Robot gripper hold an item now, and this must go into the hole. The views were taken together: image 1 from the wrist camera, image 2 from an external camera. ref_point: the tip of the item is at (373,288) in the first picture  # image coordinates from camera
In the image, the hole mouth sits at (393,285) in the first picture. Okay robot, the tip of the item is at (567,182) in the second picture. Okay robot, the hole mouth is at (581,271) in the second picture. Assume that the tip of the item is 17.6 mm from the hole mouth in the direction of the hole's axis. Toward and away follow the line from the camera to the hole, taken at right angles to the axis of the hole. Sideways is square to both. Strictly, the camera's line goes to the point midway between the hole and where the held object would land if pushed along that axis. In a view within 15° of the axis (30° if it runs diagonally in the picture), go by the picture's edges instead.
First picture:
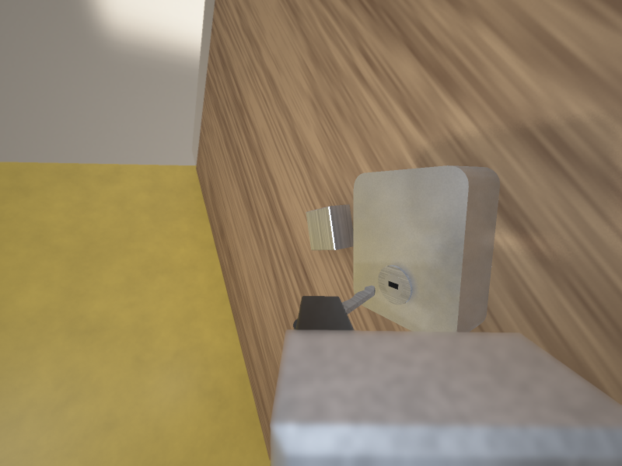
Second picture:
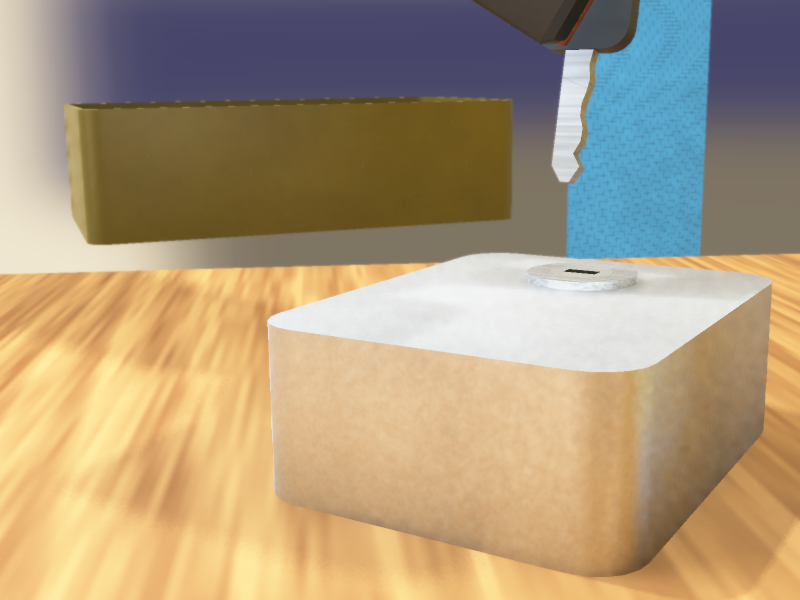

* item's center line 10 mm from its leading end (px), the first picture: (359,297)
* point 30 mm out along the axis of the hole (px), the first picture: (352,300)
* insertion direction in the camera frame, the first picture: [0.83, -0.13, 0.54]
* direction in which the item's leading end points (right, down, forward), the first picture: [0.80, -0.36, 0.48]
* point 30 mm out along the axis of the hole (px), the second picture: (585,115)
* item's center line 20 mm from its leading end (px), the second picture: (579,78)
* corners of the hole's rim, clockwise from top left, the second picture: (562,271), (569,269), (600,272), (594,274)
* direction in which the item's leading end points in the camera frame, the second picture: [-0.12, 0.99, 0.00]
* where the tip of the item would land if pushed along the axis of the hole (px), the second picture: (565,273)
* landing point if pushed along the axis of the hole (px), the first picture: (396,280)

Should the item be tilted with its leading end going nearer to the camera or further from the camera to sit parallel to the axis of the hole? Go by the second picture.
further

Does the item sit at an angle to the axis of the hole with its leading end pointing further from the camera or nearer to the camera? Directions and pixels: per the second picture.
nearer

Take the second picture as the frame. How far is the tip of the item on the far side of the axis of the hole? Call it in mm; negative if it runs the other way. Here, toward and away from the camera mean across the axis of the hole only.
-2

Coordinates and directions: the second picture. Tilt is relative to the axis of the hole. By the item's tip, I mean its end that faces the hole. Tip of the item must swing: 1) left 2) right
2

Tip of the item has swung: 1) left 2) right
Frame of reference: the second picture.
1

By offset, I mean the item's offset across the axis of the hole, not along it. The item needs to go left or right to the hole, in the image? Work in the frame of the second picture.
Right

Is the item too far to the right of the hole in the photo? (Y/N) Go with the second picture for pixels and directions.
N

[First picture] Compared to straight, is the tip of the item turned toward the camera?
Yes
